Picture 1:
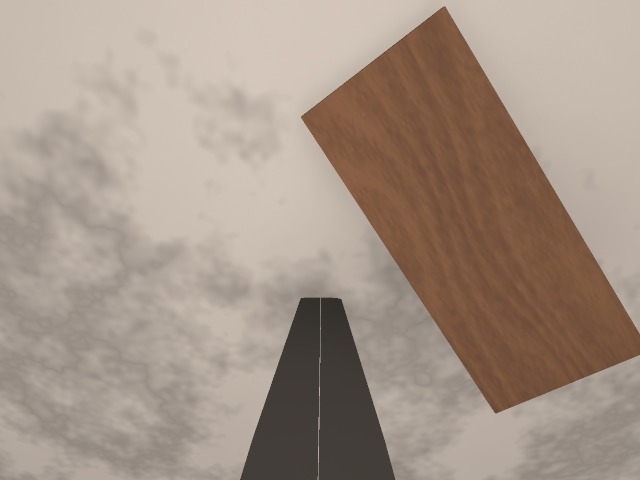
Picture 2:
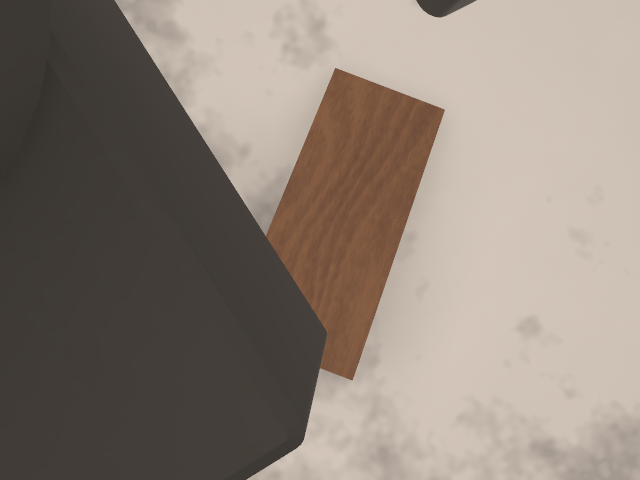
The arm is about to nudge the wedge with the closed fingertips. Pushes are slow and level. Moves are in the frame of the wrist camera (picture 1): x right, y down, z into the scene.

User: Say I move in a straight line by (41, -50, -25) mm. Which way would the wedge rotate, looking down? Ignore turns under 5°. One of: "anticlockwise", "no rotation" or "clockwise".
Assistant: clockwise
